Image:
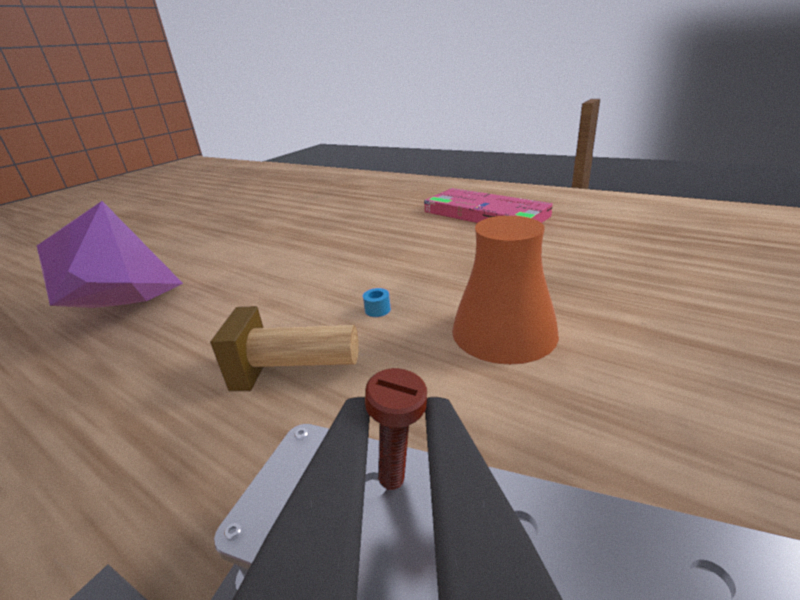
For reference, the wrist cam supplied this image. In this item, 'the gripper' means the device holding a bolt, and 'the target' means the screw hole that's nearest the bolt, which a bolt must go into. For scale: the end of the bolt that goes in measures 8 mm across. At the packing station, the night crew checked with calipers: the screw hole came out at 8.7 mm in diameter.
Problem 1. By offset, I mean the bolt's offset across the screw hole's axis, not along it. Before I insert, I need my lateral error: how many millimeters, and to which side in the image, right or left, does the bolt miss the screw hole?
5.7 mm, right
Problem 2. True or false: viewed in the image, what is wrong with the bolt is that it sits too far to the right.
True
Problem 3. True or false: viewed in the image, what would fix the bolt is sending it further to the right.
False
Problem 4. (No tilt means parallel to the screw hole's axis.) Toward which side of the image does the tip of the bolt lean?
Left
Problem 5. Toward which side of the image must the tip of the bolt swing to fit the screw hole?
Right
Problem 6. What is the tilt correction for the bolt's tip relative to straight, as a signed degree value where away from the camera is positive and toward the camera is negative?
-5°
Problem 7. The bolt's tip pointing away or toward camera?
away
